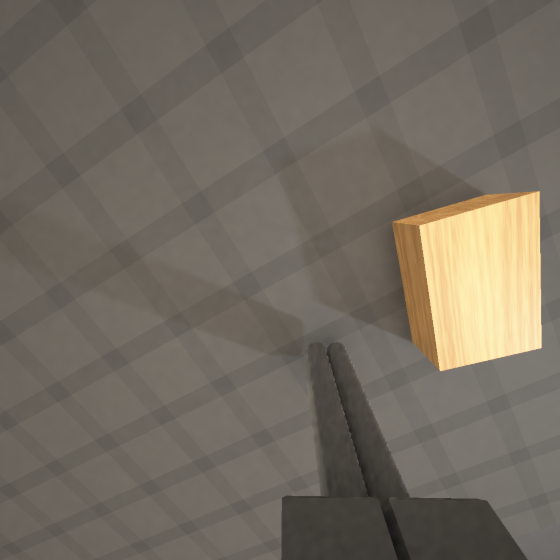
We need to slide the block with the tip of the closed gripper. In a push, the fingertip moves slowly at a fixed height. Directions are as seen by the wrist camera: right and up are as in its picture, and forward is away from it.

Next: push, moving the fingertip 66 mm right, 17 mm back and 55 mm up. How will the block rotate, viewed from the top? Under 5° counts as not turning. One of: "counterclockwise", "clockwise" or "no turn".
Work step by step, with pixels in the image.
The push goes from (325, 362) to (486, 246).
In the image, it goes mostly right.
The center of mass is at (463, 282). Projected to the push's height, it's at (459, 280).
The push's line passes above the center of mass.
Pushing right, above the center of mass, turns it clockwise.
Answer: clockwise
